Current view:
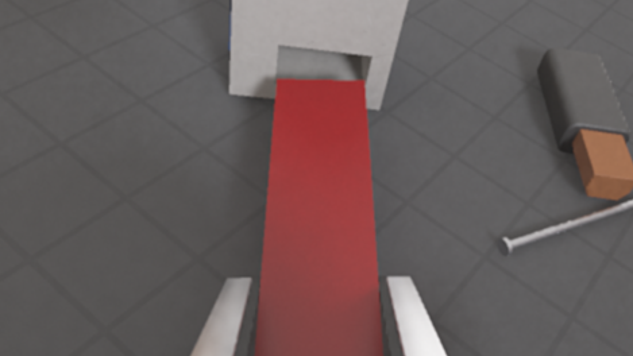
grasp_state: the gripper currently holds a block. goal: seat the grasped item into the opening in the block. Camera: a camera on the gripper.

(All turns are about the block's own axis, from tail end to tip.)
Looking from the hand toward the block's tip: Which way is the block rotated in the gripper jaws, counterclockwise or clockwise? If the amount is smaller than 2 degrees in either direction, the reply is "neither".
neither

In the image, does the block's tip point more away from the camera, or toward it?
Away

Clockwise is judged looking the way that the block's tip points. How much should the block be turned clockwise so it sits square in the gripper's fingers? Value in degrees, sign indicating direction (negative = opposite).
0
